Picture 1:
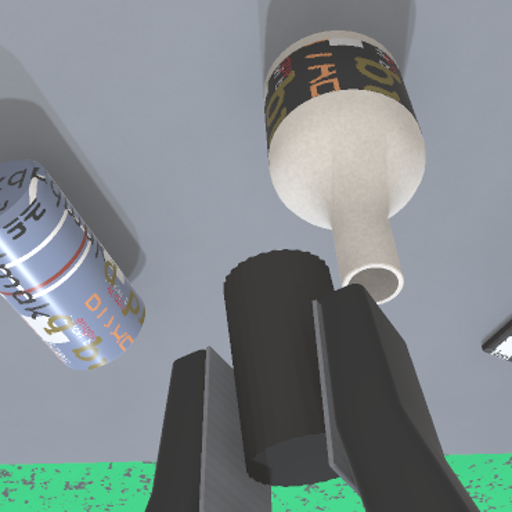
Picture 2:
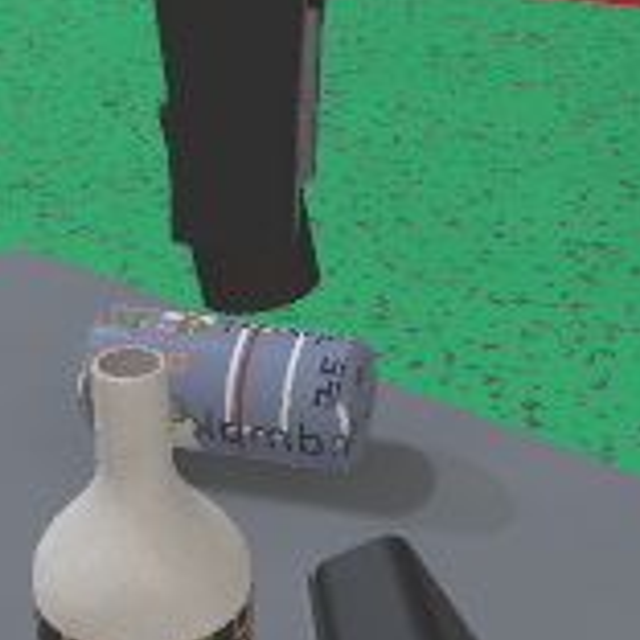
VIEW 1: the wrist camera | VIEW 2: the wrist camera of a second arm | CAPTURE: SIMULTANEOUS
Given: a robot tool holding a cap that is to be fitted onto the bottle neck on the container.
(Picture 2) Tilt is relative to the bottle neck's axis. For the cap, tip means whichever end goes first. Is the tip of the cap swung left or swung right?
It's swung right.
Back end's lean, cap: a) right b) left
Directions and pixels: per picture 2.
b
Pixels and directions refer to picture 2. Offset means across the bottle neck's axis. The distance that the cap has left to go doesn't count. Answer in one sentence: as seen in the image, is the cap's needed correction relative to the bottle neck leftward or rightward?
Its needed correction is leftward.
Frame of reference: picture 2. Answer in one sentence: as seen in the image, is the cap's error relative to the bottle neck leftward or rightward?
Its error is rightward.
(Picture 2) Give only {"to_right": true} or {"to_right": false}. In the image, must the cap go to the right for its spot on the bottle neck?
{"to_right": false}
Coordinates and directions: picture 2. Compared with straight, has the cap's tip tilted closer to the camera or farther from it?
Closer to the camera.
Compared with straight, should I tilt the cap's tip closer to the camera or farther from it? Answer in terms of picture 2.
Farther from the camera.
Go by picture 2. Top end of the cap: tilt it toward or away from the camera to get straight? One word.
toward
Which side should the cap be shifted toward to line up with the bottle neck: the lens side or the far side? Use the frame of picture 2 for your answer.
the lens side
